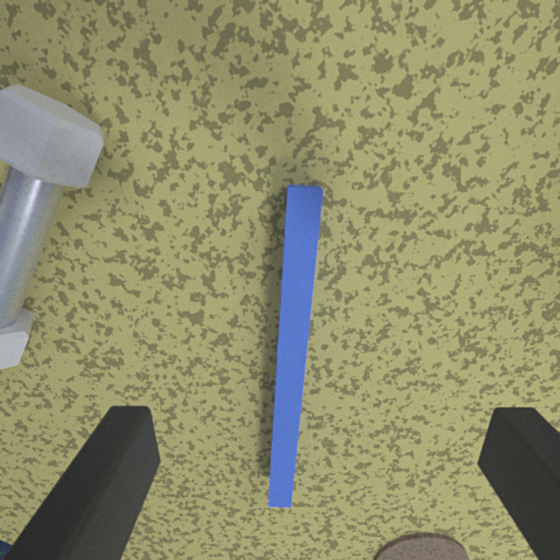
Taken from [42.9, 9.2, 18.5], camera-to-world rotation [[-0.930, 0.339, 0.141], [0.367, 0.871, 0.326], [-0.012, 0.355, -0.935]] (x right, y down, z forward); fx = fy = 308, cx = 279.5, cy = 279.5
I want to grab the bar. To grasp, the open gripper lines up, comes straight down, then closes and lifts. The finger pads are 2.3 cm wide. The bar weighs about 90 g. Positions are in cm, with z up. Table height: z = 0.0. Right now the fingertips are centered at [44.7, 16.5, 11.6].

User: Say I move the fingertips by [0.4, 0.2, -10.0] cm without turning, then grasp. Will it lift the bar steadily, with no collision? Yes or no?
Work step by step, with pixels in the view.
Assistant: Open fingertips: [217, 301] and [376, 301]
Their height above the table: 1.6 cm
Way in: clear.
The fingers overlap it by 0.7 cm from their tips.
Width at the pads: 1.8 cm
Once gripped, the pads press on it head-on.
Weight: about 90 g
Center of mass: [289, 370], 5.3 cm horizontally from the middle of where it's gripped
The pads can hold that.
Answer: Yes
